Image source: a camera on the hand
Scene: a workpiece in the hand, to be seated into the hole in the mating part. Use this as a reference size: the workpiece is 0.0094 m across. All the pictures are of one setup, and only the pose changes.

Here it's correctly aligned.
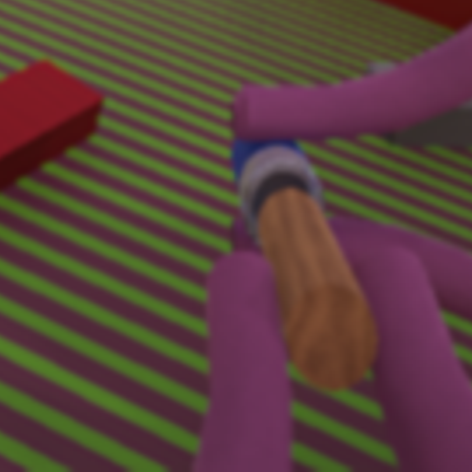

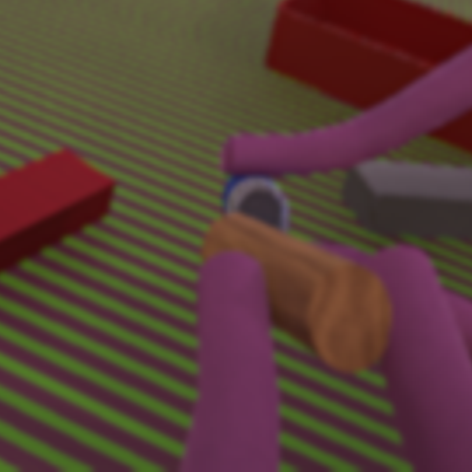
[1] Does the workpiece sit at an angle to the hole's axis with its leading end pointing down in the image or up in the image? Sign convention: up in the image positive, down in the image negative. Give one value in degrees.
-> 1.0

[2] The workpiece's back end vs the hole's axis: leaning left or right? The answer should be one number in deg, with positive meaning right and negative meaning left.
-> 15.4

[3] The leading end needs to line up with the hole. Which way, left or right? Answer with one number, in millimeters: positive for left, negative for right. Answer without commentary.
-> -8.3

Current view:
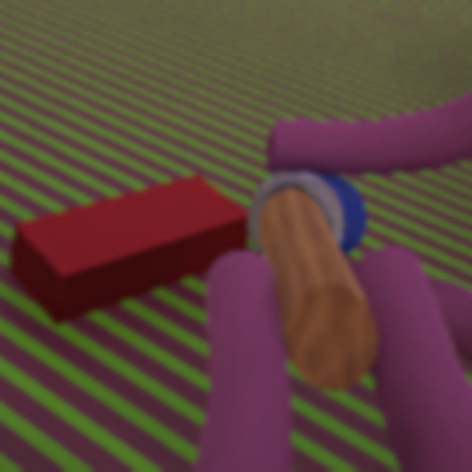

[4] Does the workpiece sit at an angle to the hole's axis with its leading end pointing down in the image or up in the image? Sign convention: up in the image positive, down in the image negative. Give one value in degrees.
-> 12.0

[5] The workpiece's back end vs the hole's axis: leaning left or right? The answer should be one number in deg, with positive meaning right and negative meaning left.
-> 16.7

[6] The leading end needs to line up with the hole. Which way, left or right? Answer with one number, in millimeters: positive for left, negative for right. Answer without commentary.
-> 1.4

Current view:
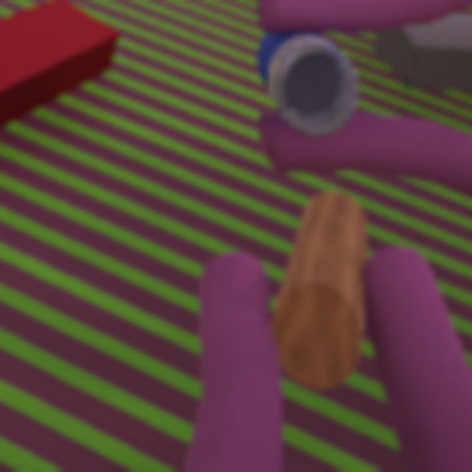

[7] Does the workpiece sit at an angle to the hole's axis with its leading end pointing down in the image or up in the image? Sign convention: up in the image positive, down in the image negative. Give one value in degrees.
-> -0.2

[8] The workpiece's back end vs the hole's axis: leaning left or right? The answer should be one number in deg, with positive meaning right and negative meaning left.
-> -11.1

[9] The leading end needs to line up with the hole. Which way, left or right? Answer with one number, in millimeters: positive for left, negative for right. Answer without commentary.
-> 1.7
